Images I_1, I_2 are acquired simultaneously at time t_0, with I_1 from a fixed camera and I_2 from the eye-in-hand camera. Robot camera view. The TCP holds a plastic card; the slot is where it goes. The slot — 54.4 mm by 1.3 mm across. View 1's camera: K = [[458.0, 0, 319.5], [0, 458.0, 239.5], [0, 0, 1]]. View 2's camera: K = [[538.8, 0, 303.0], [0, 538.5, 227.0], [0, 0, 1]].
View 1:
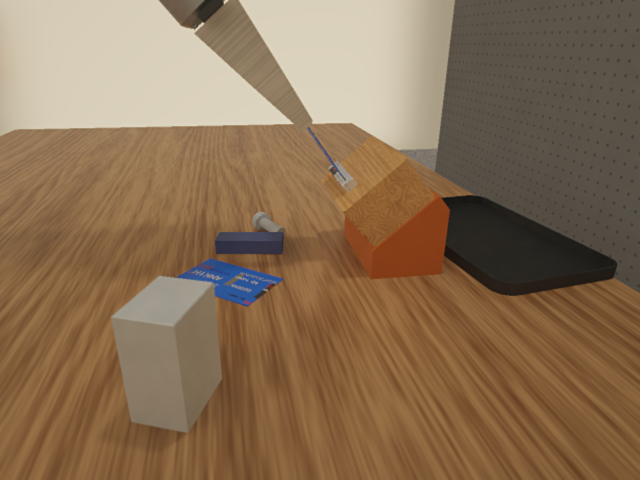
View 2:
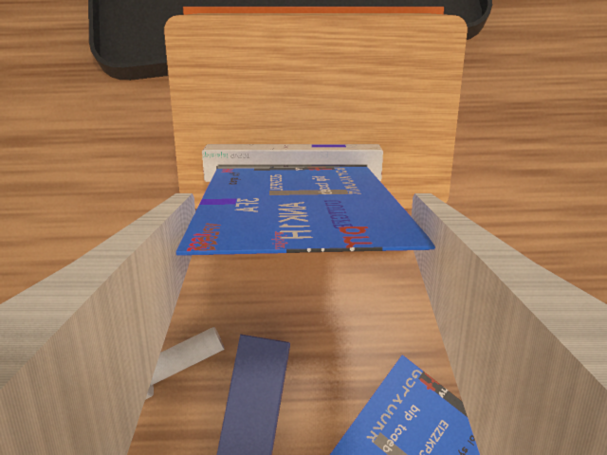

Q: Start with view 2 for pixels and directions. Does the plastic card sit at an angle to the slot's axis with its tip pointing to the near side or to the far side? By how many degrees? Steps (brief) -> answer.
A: If it were straight, the plastic card would be seen about 17° from end-on
It's seen about 12° from end-on
Its back end leans 17 - 12 = 5° to the near side, so its tip points to the far side
So: 5 deg to the far side

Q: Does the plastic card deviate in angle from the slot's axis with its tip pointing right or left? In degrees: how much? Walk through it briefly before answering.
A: Tip at (292, 168)
50 mm back along its center line: (299, 205)
If it were straight, that would be at (289, 221)
The difference has a component of 9.2 px right
At about 3.68 px/mm, that's 9.2 / 3.68 = 2.5 mm
Its back end leans asin(2.5 / 50) = 3° that way, so its tip points left
So: 3 deg left
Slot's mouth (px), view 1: (339, 172)
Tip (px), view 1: (337, 170)
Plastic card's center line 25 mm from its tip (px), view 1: (323, 150)
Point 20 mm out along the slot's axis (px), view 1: (326, 157)
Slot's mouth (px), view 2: (292, 166)
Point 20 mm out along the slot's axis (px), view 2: (291, 183)
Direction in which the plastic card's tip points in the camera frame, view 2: [-0.06, -0.30, 0.95]
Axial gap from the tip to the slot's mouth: 2.9 mm
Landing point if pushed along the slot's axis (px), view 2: (292, 166)
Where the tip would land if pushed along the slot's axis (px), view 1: (339, 172)

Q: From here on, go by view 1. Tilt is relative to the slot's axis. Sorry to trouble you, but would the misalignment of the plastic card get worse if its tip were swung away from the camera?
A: Yes

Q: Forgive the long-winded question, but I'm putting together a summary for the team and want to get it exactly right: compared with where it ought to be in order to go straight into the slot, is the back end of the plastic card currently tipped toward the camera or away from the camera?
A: Toward
